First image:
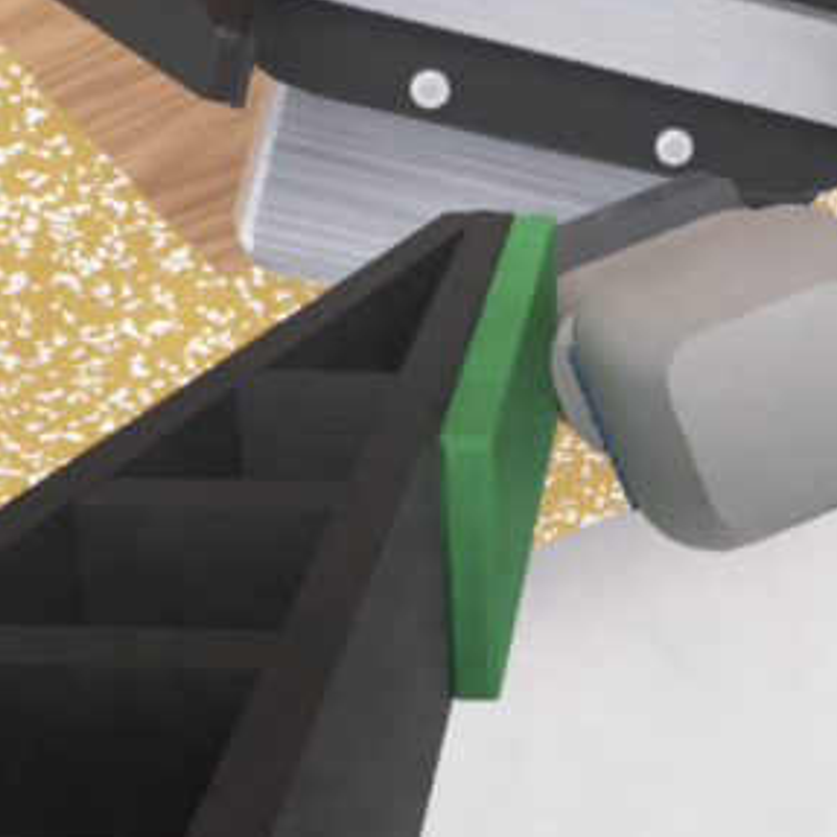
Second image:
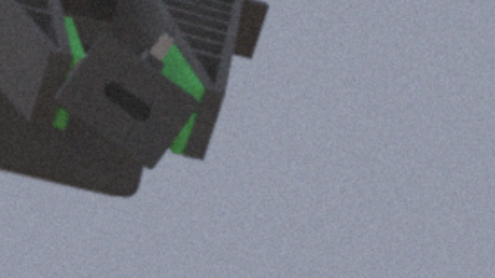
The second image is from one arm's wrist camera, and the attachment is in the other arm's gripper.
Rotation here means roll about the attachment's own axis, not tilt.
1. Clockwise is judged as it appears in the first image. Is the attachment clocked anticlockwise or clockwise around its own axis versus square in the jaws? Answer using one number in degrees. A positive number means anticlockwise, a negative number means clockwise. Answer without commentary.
22
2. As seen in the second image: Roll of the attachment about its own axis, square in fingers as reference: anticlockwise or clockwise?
clockwise
